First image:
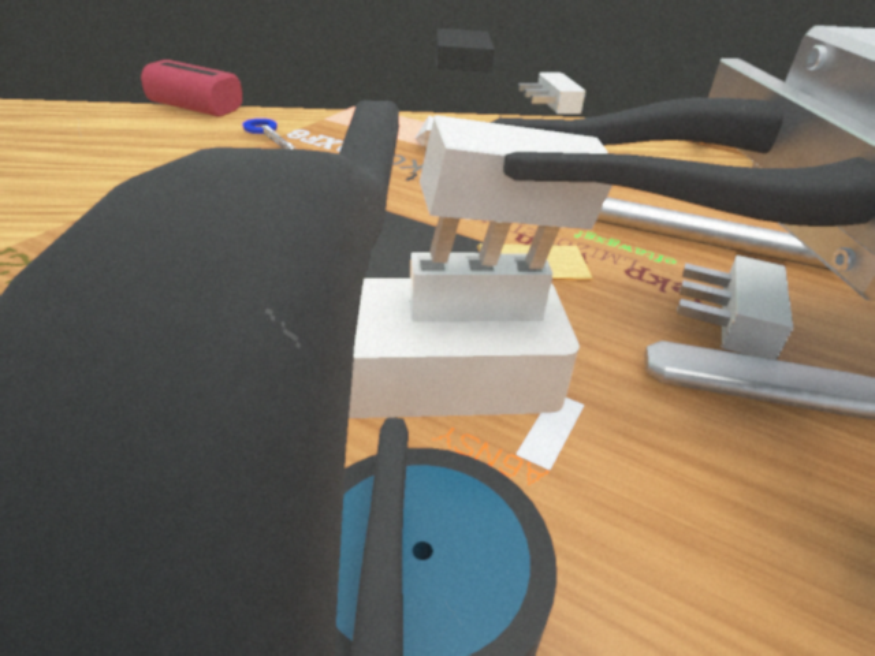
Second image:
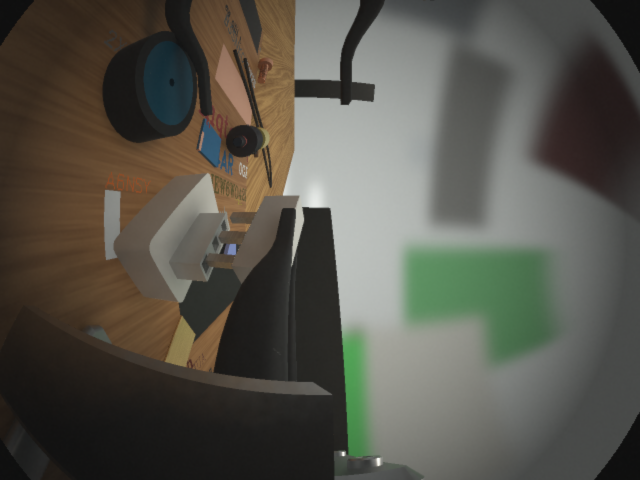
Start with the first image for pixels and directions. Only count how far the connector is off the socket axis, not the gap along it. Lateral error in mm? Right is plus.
1 mm
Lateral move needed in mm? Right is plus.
-1 mm
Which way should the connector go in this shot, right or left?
It should go left.
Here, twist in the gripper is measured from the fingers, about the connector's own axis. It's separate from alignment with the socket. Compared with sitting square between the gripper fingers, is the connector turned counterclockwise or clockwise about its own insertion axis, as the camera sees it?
Counterclockwise
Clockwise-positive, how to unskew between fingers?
+7°
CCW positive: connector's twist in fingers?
+7°
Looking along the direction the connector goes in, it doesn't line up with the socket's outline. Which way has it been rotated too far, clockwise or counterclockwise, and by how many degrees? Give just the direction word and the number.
counterclockwise 6
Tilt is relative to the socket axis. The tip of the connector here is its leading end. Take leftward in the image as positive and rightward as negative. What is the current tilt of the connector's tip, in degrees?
10°
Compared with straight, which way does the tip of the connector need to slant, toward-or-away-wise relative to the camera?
Toward the camera
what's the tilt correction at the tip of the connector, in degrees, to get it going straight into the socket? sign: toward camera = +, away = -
+4°
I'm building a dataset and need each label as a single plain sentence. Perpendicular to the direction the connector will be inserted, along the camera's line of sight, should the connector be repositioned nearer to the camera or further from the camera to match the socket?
It should be repositioned further from the camera.
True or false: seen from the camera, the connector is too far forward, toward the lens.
True
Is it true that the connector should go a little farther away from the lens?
Yes
